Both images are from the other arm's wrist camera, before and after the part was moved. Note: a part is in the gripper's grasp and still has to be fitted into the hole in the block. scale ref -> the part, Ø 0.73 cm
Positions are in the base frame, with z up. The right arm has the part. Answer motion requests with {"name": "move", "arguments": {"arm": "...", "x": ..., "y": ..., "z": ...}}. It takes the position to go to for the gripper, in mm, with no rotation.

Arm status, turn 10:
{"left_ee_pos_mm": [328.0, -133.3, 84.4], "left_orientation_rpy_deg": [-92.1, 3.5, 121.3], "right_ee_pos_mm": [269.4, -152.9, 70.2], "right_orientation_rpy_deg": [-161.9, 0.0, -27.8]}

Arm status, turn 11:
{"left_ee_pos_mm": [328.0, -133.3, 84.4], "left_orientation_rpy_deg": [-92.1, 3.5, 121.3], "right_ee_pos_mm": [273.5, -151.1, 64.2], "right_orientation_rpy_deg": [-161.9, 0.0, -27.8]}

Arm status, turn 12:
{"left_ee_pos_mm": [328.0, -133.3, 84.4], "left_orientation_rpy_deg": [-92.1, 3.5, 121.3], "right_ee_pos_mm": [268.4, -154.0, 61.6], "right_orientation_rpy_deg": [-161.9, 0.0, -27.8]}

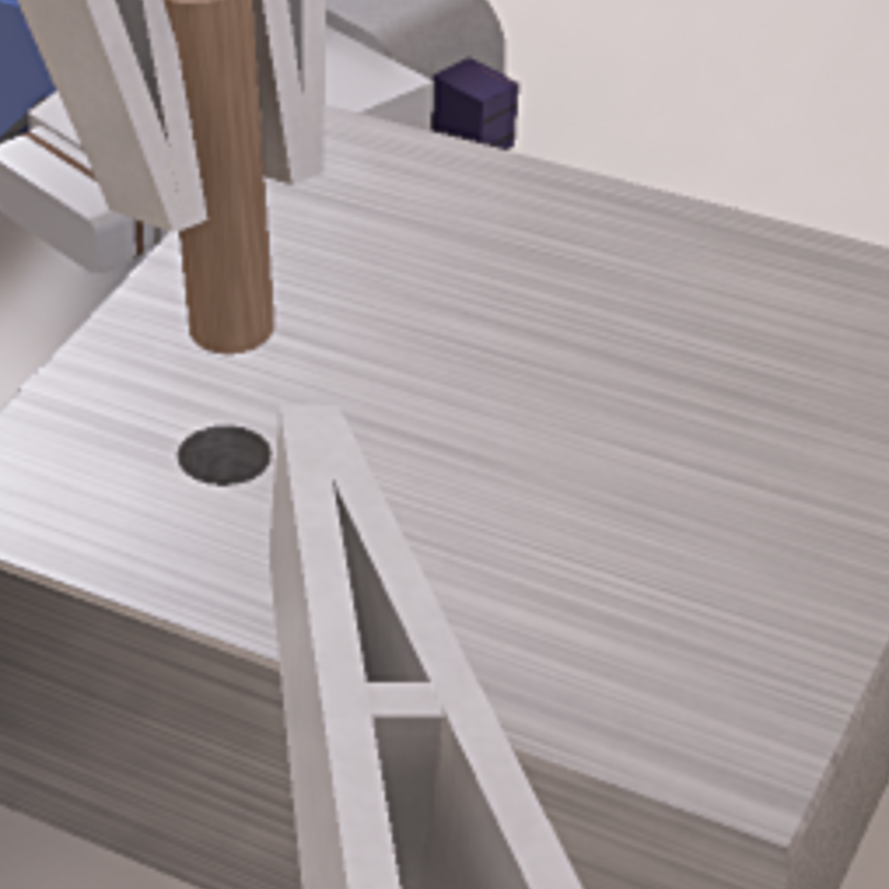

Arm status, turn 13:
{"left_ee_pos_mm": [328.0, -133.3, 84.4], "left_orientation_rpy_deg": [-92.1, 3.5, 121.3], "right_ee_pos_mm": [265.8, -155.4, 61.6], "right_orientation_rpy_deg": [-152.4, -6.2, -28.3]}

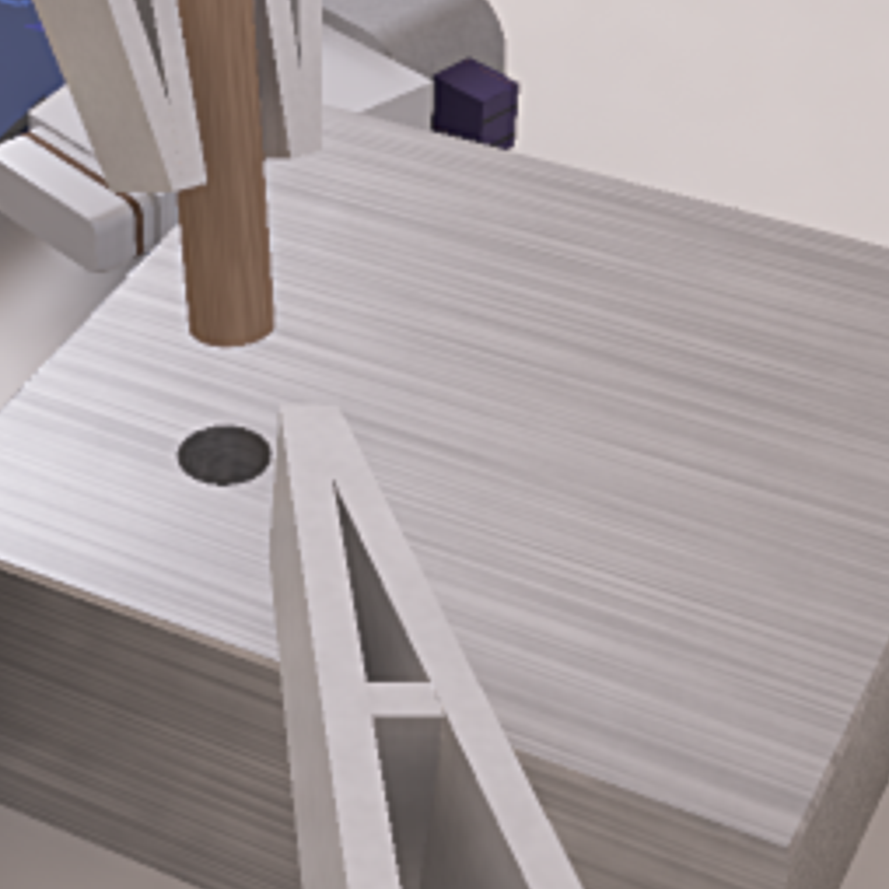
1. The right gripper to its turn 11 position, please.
{"name": "move", "arguments": {"arm": "right", "x": 273.5, "y": -151.1, "z": 64.2}}
